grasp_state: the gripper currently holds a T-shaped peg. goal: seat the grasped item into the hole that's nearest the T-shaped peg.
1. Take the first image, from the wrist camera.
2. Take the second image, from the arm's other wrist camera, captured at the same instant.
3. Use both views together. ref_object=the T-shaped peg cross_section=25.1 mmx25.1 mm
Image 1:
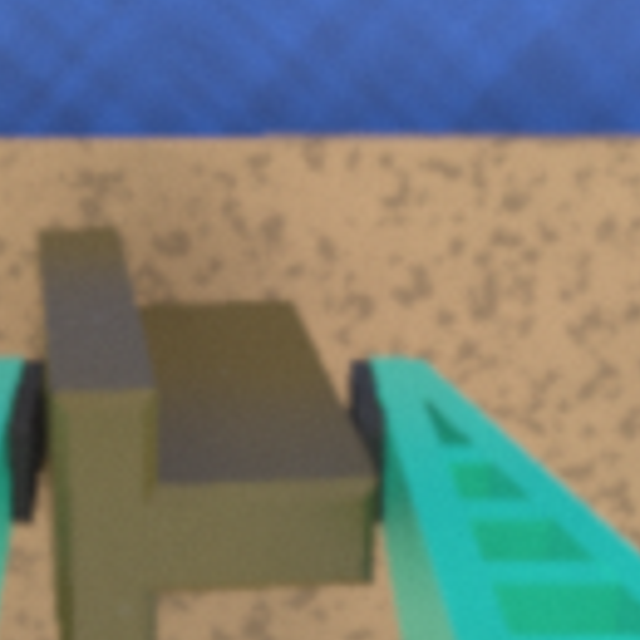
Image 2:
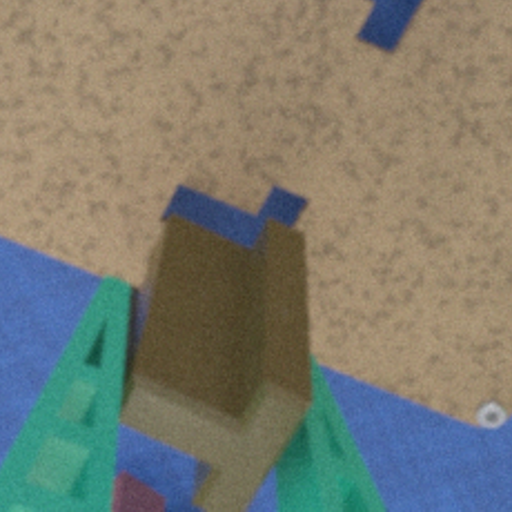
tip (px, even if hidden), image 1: (166, 344)
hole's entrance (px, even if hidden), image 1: (167, 358)
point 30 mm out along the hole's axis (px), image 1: (167, 463)
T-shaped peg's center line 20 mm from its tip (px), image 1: (184, 415)
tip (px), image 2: (219, 254)
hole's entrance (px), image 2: (226, 225)
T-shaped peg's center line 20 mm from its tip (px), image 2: (211, 317)
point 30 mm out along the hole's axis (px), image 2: (226, 327)
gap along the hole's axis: 5.3 mm
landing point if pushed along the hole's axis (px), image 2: (219, 238)
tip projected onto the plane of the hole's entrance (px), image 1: (165, 328)
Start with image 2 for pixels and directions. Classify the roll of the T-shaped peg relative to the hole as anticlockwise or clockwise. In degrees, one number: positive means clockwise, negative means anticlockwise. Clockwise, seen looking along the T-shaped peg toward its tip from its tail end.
0
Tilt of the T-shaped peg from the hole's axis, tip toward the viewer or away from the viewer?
away
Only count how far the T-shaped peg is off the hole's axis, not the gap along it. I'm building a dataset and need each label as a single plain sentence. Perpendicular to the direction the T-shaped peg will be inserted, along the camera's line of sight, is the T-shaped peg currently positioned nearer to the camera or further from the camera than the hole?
It is positioned further from the camera.
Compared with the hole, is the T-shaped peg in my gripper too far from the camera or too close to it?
It's too far from the camera.
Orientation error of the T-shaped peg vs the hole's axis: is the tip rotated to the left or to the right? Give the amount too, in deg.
4° right
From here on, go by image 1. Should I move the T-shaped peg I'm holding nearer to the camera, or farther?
I should move it farther.
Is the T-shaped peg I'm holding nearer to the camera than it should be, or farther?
It's nearer than it should be.
